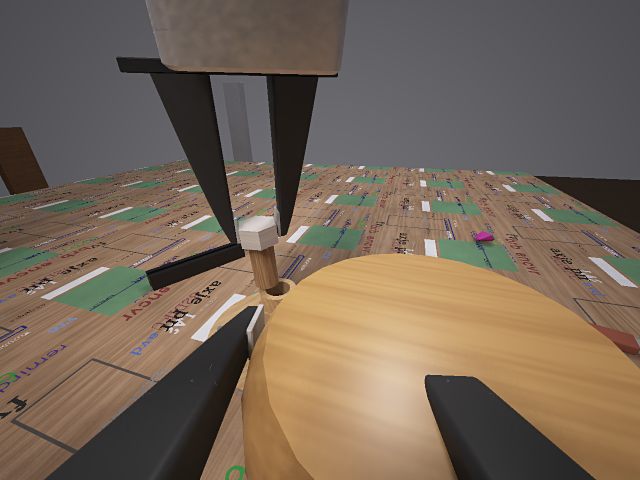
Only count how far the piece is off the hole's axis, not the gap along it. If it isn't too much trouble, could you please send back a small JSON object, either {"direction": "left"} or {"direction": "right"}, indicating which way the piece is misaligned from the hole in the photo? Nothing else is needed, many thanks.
{"direction": "left"}
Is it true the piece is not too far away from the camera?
No
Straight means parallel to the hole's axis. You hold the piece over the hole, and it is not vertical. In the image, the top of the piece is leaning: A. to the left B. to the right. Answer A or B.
A
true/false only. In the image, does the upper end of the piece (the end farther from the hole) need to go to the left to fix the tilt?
false
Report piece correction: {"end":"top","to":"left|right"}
{"end":"top","to":"right"}
